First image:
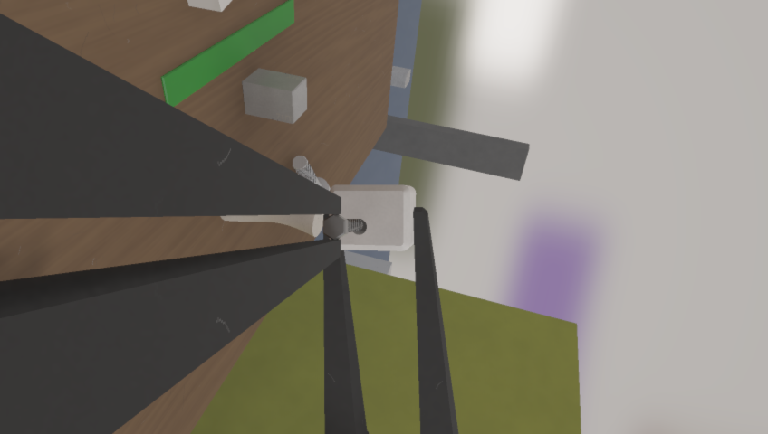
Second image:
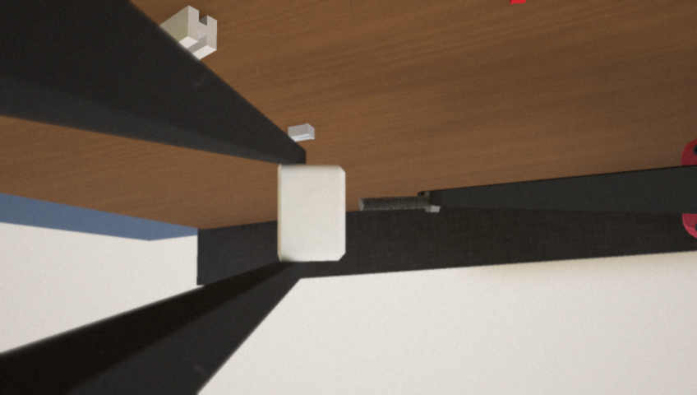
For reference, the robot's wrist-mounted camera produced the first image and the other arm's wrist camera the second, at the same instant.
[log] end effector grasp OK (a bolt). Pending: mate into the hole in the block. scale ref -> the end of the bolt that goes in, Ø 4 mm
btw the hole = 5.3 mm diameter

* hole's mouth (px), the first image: (358, 226)
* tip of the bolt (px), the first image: (357, 224)
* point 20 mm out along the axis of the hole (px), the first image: (343, 230)
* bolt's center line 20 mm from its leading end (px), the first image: (338, 226)
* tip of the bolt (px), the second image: (360, 204)
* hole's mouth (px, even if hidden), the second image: (341, 201)
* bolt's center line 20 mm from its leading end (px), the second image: (423, 201)
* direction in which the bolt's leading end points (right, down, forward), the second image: [-0.97, 0.03, -0.23]
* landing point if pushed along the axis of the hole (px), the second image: (340, 204)
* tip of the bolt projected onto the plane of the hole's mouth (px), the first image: (361, 223)

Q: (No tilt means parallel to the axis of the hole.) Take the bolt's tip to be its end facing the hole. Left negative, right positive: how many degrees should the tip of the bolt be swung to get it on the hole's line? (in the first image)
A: -2°

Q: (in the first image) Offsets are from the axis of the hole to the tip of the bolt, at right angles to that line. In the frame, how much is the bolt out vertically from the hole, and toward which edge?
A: 0.9 mm, toward the top edge

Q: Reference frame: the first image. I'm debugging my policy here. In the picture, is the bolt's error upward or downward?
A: Upward

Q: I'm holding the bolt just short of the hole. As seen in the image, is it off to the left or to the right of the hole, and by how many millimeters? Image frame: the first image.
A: To the right, 0.8 mm

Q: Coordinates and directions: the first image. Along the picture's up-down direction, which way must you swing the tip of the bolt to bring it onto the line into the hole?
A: Upward
